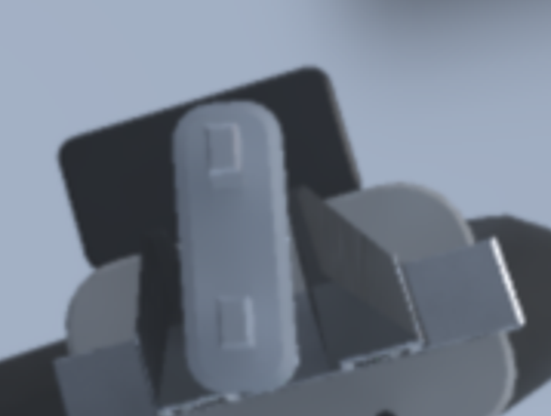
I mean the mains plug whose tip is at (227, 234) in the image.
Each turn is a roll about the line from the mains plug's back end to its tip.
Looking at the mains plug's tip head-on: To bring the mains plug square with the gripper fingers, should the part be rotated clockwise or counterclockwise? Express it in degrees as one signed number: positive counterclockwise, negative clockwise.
+12.8
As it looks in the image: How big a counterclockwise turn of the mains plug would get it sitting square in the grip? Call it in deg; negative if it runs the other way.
+12.8
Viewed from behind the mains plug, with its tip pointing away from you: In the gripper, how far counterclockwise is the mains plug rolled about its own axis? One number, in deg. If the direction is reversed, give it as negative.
+12.8
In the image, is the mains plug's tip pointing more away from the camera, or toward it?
toward
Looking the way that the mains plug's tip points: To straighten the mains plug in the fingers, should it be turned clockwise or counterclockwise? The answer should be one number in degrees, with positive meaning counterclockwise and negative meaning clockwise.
-12.8
